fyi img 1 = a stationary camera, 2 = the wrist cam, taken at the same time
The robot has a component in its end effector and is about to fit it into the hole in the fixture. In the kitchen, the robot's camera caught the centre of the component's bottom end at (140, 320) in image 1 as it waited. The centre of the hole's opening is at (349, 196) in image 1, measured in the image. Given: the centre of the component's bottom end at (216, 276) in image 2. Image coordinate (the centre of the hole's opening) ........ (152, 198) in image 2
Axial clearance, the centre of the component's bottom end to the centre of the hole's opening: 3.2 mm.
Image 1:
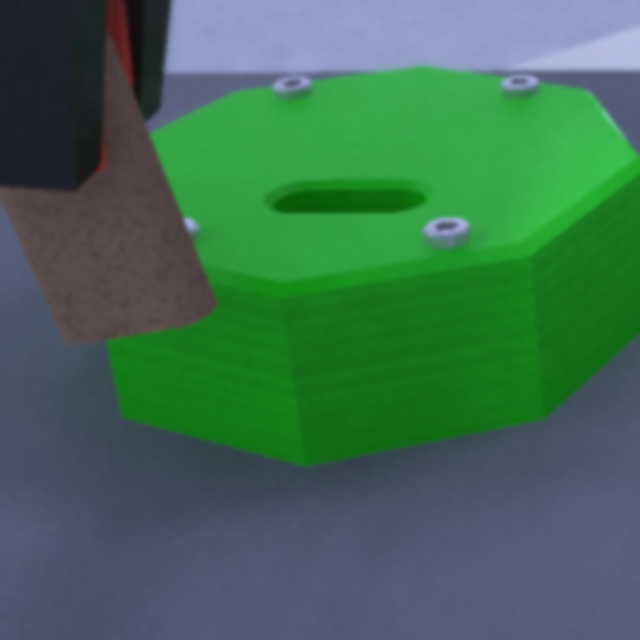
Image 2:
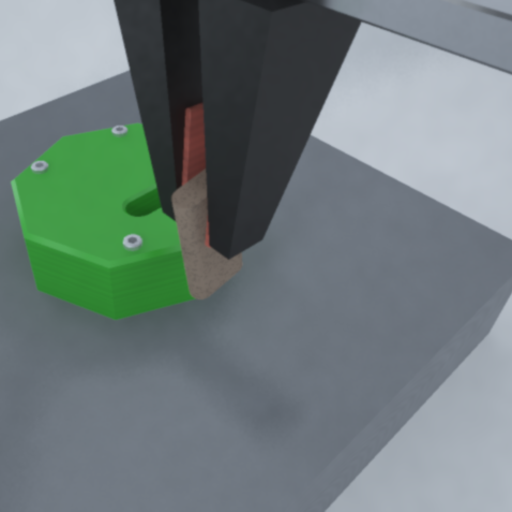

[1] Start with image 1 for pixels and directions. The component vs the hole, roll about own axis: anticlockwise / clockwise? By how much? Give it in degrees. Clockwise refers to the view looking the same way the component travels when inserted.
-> 0°
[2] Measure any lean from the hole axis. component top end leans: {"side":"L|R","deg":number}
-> {"side":"L","deg":11}
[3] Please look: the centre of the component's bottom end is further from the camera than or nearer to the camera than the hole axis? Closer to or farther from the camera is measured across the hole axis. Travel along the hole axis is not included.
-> nearer
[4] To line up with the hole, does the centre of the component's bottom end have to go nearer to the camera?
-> no
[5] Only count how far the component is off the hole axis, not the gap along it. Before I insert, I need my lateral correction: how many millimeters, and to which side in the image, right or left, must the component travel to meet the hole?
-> 23.8 mm, right
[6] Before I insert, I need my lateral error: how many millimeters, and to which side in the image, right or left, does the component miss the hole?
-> 23.8 mm, left
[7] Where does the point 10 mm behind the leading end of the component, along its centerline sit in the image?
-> (103, 234)
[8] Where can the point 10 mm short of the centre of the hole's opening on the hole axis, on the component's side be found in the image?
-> (338, 118)
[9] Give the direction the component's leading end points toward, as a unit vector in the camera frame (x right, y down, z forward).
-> [0.22, 0.88, 0.43]
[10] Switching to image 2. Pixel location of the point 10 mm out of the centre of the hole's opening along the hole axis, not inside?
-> (151, 170)
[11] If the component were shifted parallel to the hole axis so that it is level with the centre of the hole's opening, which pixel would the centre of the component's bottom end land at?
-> (215, 285)
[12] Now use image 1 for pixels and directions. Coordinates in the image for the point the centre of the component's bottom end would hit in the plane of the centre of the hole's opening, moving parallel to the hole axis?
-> (146, 348)
